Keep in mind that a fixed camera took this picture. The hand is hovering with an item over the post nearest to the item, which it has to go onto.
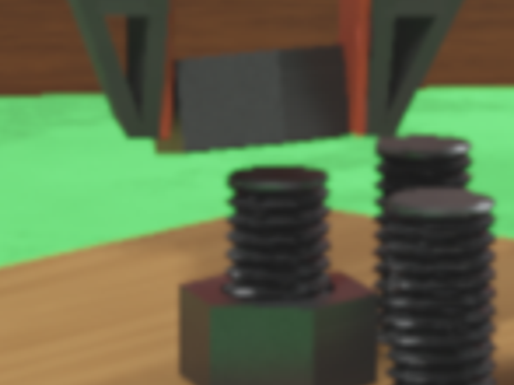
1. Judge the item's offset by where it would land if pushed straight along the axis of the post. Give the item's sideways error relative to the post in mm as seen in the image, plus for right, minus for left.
-2.8 mm
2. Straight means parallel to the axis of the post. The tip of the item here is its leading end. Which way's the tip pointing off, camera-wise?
Toward the camera.
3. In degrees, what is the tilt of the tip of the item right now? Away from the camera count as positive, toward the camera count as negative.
-9°
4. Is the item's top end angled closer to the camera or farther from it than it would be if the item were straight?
It's angled farther from the camera.
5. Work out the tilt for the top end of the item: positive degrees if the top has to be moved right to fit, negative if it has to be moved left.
+6°
